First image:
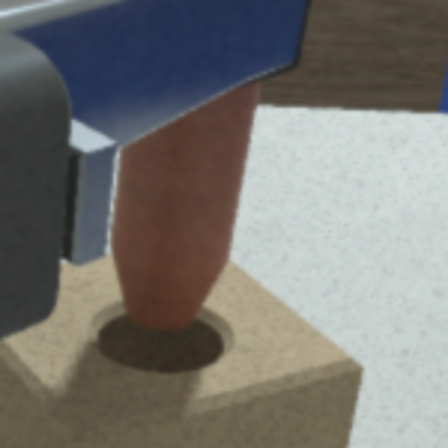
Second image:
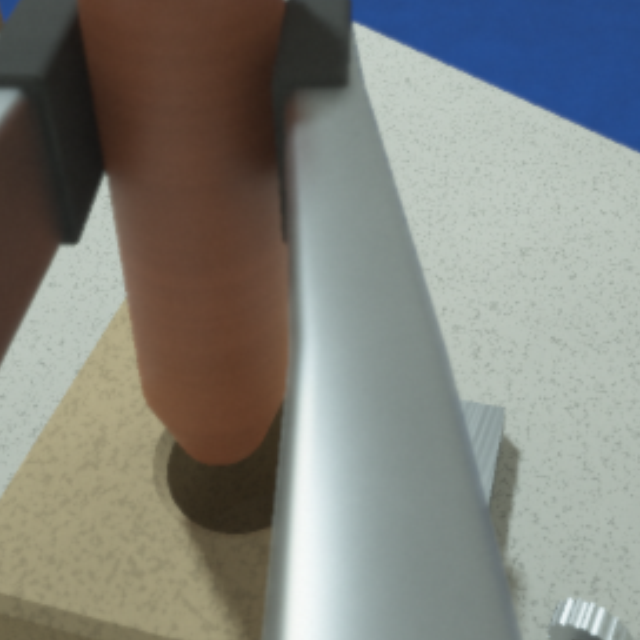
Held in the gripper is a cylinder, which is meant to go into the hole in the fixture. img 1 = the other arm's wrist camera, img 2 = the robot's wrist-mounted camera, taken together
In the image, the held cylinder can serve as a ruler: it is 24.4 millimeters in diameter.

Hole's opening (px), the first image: (160, 333)
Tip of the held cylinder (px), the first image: (160, 310)
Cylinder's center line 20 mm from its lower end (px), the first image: (173, 223)
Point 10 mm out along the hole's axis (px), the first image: (164, 289)
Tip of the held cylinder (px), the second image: (223, 426)
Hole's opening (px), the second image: (244, 452)
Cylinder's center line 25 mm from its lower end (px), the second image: (213, 325)
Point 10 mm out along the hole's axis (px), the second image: (237, 414)
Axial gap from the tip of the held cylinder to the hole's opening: 2.5 mm
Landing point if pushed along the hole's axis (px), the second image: (225, 435)
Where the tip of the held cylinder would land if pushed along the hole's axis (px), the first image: (159, 321)
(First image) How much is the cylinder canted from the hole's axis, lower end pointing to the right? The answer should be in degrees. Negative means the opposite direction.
-3
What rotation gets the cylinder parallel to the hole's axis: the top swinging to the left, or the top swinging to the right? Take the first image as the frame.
Left
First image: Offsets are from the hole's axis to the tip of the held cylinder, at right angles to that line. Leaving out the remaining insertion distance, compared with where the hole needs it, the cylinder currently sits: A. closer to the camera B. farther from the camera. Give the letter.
B
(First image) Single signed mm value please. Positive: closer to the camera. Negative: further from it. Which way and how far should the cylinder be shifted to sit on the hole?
5.0
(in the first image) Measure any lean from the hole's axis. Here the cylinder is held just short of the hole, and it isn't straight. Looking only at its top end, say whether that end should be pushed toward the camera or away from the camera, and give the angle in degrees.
Away from the camera, 3°
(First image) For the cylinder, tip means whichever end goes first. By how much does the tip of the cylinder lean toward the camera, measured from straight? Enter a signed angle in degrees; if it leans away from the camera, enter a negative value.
-3°
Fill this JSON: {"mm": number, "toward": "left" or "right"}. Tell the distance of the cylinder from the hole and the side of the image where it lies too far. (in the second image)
{"mm": 2.6, "toward": "left"}
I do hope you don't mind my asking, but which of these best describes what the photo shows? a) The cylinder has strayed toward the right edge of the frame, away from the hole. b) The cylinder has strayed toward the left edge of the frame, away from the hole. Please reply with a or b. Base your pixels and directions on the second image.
b
